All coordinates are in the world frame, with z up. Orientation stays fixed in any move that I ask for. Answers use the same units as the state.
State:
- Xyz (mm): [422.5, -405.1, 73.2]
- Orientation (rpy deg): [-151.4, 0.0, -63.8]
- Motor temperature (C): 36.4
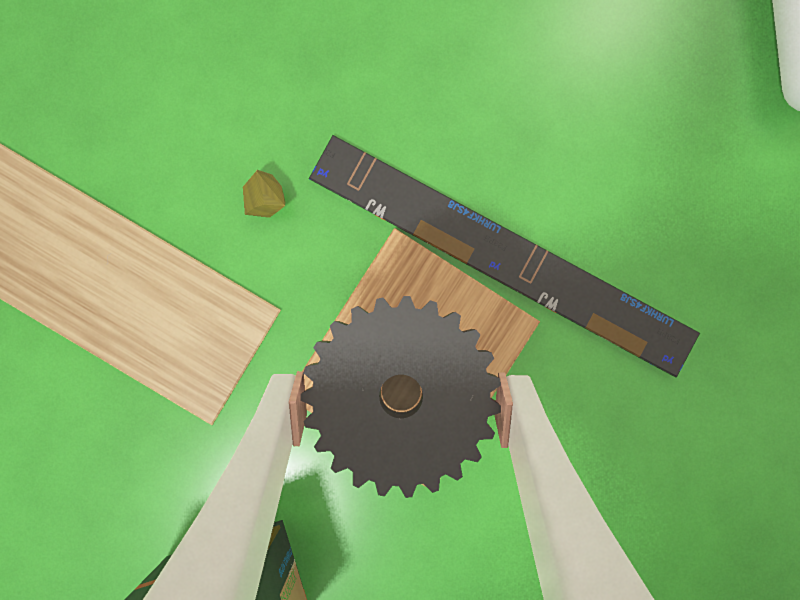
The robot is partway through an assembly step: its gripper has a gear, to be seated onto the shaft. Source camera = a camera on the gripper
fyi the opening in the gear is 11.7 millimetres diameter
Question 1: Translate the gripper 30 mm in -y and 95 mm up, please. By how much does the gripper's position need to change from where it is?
[0.0, -30.0, 95.0]
